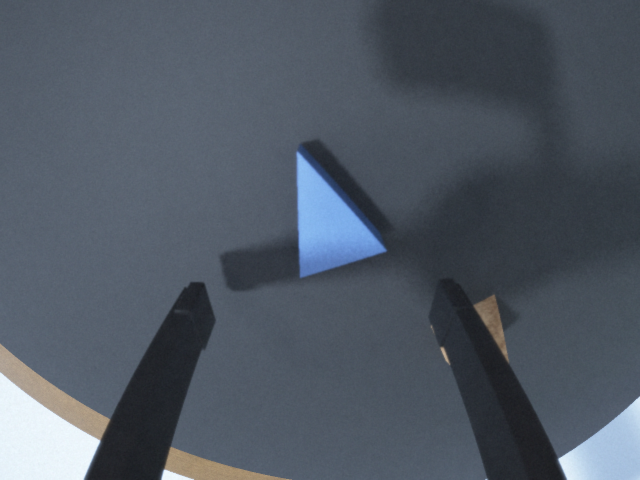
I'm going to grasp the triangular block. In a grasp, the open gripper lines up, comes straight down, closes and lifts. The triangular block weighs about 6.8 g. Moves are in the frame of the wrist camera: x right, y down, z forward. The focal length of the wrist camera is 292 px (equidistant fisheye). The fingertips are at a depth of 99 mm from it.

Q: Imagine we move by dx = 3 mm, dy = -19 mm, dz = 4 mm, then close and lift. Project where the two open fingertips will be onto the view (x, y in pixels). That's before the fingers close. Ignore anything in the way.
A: [221, 250] and [438, 247]

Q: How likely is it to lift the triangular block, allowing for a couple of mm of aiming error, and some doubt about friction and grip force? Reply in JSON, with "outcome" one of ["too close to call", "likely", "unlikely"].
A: {"outcome": "likely"}
